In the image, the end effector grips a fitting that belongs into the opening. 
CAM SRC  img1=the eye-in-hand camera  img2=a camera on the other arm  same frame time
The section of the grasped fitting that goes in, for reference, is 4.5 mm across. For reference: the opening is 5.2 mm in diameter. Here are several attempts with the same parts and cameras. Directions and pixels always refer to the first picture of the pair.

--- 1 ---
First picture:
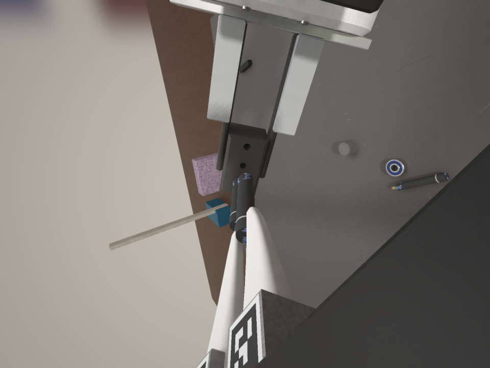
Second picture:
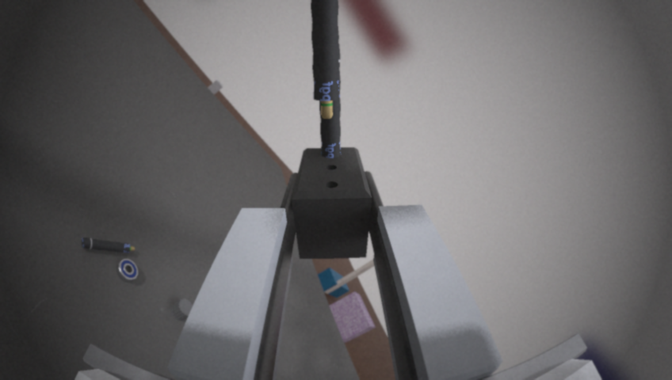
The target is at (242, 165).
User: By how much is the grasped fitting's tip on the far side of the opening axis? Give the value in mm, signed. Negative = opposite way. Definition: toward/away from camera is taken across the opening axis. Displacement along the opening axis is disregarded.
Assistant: -3.7
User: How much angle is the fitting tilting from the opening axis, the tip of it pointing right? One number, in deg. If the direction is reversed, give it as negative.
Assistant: 0
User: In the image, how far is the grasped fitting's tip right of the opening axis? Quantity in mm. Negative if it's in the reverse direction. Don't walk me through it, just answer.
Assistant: 2.0
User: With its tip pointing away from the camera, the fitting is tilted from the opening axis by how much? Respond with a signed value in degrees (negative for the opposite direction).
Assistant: 1
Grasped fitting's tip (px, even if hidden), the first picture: (245, 175)
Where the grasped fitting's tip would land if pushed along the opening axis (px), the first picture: (245, 161)
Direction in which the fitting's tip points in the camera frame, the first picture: [0.00, -0.47, 0.88]

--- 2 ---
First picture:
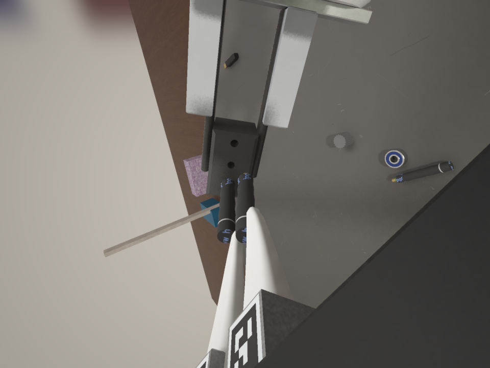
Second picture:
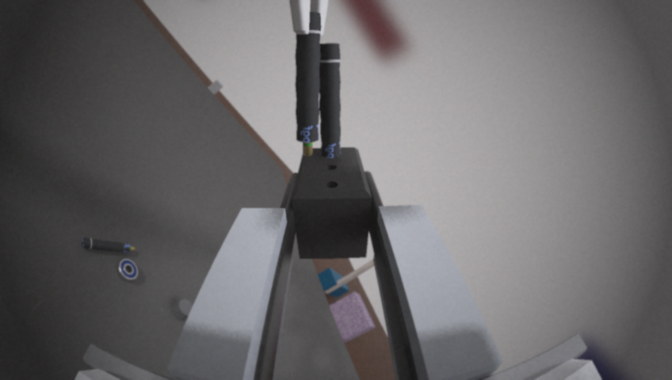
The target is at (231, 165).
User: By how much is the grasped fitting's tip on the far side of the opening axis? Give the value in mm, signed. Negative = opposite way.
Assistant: 5.8
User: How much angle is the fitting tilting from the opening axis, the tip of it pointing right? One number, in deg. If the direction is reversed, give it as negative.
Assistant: 2
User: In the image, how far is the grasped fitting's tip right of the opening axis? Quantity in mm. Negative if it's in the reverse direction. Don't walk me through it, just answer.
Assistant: 9.6
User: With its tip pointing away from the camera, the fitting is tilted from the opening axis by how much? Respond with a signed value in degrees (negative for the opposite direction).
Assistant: 1
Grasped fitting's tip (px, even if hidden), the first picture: (245, 175)
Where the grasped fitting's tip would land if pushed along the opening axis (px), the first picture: (245, 172)
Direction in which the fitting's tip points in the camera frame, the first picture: [0.00, -0.47, 0.88]

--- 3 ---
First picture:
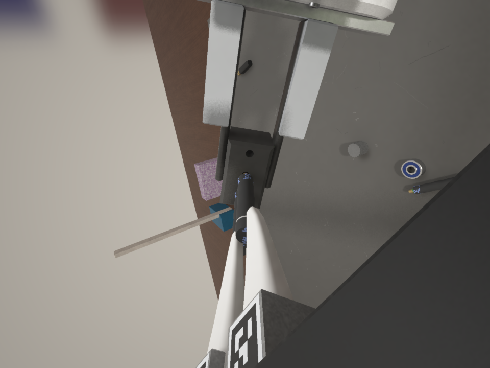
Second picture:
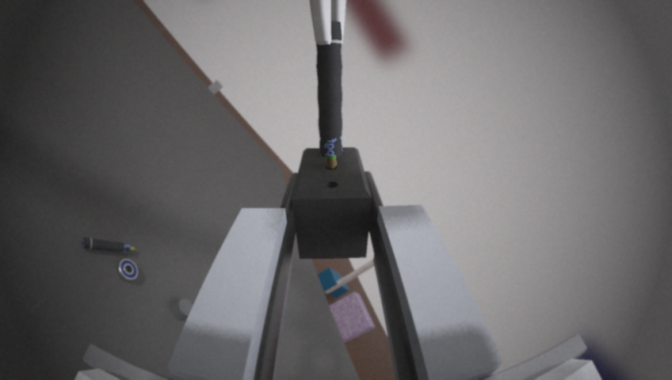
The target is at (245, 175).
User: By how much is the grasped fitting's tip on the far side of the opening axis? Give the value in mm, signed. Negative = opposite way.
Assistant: 0.0
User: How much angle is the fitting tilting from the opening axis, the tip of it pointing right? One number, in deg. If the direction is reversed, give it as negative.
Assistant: 0
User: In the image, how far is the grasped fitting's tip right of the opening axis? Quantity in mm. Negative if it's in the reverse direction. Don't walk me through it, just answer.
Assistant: 0.0
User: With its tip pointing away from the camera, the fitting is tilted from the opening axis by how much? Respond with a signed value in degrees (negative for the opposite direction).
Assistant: 0
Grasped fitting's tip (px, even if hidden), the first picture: (245, 175)
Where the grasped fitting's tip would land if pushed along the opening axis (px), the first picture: (245, 175)
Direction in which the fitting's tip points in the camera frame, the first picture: [0.00, -0.47, 0.88]

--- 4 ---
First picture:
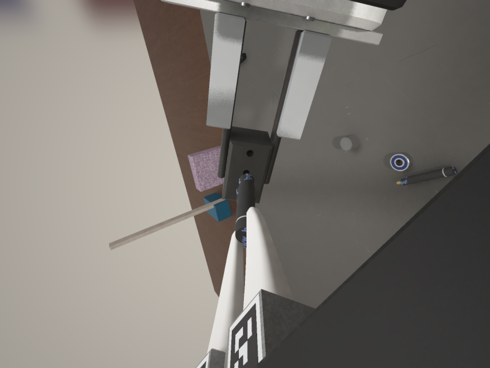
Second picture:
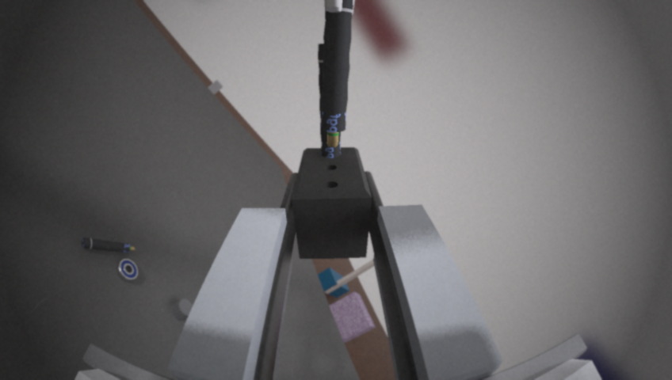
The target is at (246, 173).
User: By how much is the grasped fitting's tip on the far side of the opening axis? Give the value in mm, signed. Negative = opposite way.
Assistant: -4.0
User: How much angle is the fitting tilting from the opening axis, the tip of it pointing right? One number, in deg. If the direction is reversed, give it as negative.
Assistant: 3
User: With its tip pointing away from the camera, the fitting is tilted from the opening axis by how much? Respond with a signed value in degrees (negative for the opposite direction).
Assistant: 3
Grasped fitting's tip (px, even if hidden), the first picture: (246, 175)
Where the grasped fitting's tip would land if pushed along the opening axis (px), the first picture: (246, 168)
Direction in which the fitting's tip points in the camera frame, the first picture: [0.02, -0.46, 0.89]

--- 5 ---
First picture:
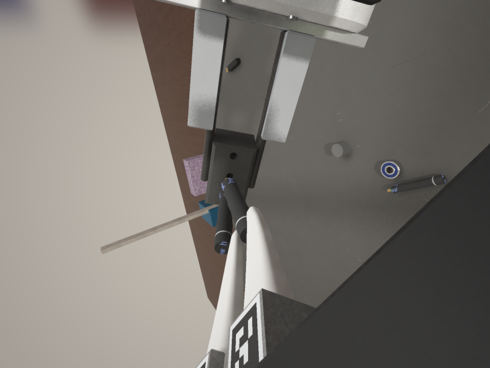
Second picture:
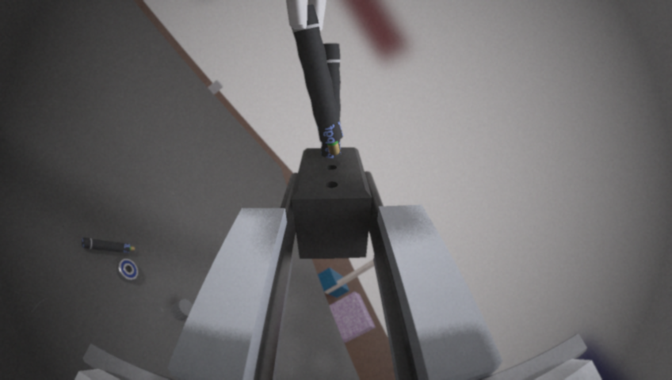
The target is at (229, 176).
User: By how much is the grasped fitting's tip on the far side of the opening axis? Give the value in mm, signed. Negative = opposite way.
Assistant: -0.5
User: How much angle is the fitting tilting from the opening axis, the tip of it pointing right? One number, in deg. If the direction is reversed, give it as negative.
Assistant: -11
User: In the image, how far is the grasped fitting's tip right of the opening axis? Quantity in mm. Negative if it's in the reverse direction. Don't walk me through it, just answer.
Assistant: -1.7
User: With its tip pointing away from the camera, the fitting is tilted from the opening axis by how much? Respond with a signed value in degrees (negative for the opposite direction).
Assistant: 5
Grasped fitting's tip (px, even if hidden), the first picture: (227, 180)
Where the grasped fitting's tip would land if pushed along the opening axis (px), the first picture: (227, 175)
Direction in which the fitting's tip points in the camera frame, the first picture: [-0.24, -0.41, 0.88]
